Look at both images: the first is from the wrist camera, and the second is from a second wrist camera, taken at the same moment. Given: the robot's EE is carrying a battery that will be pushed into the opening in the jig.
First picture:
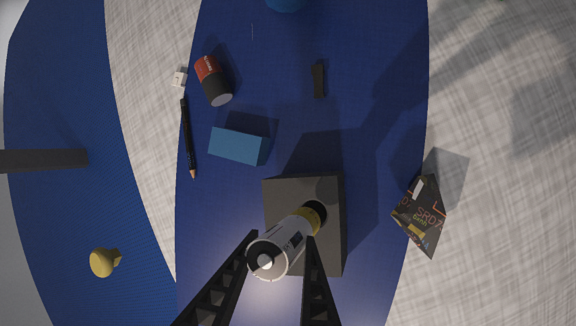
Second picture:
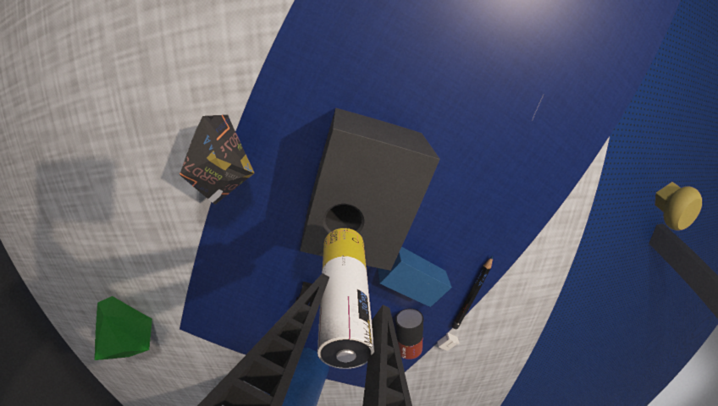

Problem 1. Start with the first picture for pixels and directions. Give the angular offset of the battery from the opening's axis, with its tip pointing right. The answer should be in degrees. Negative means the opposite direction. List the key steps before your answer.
Tip at [305, 221]
50 mm back along its center line: [280, 246]
If it were straight, that would be at [281, 246]
The difference has a component of 0.7 px left
At about 1.89 px/mm, that's 0.7 / 1.89 = 0.4 mm
Its back end leans asin(0.4 / 50) = 0° that way
Answer: 0
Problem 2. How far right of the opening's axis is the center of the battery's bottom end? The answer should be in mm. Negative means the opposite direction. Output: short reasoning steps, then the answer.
Tip at [305, 221], opening at [312, 214]
Gap along the axis ≈ 22.5 mm
Pushed straight in, it lands at [312, 214]
Its miss has a component of 0.1 px left
Scale that way ≈ 1.29 px/mm
Offset = 0.1 / 1.29 = 0.1 mm
Answer: -0.1
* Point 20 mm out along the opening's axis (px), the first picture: [306, 220]
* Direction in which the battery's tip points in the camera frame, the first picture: [0.31, -0.04, 0.95]
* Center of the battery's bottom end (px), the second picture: [343, 244]
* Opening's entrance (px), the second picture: [343, 221]
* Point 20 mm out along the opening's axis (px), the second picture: [343, 241]
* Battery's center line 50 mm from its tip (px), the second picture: [345, 315]
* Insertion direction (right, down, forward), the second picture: [-0.04, -0.49, 0.87]
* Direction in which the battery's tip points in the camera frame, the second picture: [-0.05, -0.49, 0.87]
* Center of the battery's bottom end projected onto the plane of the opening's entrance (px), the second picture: [343, 221]
